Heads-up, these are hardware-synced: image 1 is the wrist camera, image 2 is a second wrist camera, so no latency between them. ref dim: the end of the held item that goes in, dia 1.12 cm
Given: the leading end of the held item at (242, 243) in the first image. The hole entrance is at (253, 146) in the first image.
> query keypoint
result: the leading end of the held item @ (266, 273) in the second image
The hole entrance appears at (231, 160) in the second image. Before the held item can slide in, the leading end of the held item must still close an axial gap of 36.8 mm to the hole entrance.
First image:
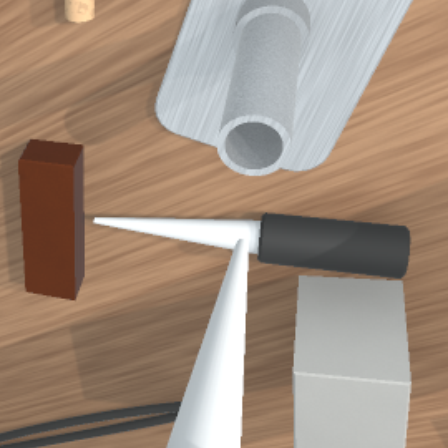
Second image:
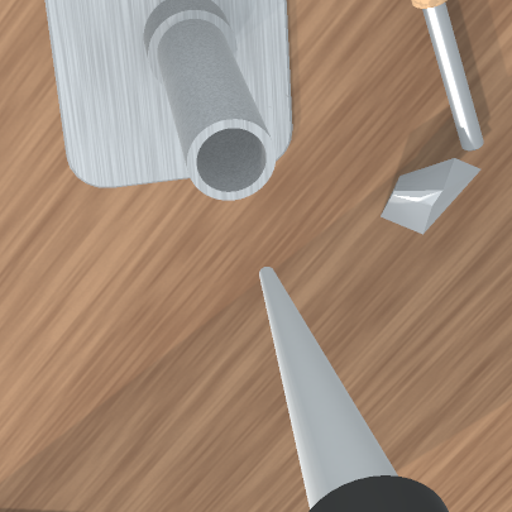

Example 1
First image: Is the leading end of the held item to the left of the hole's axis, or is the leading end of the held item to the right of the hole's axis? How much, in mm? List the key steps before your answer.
Leading end at (242, 243), hole at (253, 146)
Gap along the axis ≈ 36.8 mm
Pushed straight in, it lands at (257, 143)
Its miss has a component of 3.6 px to the right
Scale that way ≈ 4.72 px/mm
Offset = 3.6 / 4.72 = 0.8 mm
=> 0.8 mm right

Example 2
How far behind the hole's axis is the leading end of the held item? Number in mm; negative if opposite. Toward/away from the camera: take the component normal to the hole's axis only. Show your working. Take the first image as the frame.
The first image: leading end at (242, 243), hole at (253, 146)
The second image: leading end at (266, 273), hole at (231, 160)
Let g be the gap along the axis, d the offset away from the first image's camera, and s the offset to the right in the first image
s ≈ 0.8 mm
In the first image it looks 18.4 mm out along the axis: 0.52 g + 0.85 d = 18.4
In the second image it looks 17.4 mm out along the axis: 0.45 g - 0.89 d - 0.01 s = 17.4
Solving: g = 36.9 mm, d = -0.9 mm
=> -0.9

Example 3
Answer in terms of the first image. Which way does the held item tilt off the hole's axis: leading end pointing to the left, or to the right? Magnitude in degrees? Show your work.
Leading end at (242, 243)
30 mm back along its center line: (221, 358)
If it were straight, that would be at (225, 356)
The difference has a component of 4.2 px to the left
At about 6.5 px/mm, that's 4.2 / 6.5 = 0.6 mm
Its tail end leans asin(0.6 / 30) = 1° that way, so its leading end points to the right
=> 1° right

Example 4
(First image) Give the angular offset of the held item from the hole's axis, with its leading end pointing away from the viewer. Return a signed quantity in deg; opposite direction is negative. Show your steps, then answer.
If it were straight, the held item would be seen about 38° from end-on
It's seen about 39° from end-on
Its tail end leans 39 - 38 = 1° away from the viewer, so its leading end points toward the viewer
=> -1
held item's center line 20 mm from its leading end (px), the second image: (296, 347)
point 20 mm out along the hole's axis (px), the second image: (250, 213)
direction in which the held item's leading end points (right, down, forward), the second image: [-0.10, -0.38, 0.92]
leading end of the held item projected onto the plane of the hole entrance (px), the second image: (229, 166)
